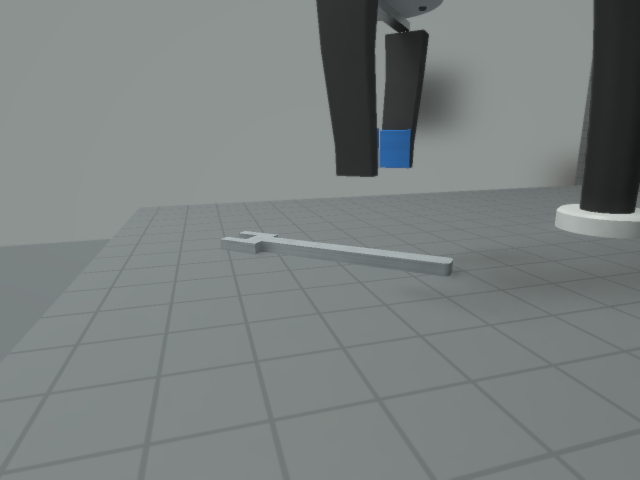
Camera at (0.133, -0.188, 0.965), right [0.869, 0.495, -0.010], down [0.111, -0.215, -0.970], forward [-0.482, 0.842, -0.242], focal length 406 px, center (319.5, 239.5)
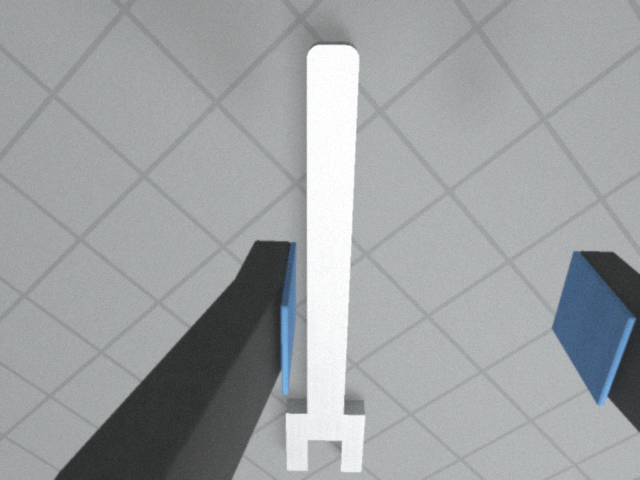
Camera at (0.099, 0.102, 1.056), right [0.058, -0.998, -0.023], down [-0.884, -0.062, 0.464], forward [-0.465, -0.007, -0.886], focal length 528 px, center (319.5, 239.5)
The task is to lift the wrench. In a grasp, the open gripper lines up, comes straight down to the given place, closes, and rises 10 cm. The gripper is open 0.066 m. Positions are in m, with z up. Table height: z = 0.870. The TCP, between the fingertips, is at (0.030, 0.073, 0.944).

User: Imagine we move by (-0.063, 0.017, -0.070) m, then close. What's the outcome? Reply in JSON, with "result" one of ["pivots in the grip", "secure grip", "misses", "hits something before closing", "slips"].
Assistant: {"result": "secure grip"}

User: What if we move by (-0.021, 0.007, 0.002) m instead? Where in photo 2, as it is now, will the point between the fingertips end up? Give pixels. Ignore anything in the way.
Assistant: (392, 356)

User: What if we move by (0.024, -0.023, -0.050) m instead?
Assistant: (489, 139)

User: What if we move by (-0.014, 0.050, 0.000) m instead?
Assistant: (229, 319)

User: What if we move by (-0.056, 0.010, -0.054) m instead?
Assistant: (358, 330)

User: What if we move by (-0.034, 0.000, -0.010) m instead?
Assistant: (405, 365)

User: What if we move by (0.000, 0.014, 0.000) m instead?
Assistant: (371, 282)

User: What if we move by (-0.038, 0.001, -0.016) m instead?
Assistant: (399, 361)

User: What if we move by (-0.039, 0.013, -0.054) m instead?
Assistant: (354, 293)
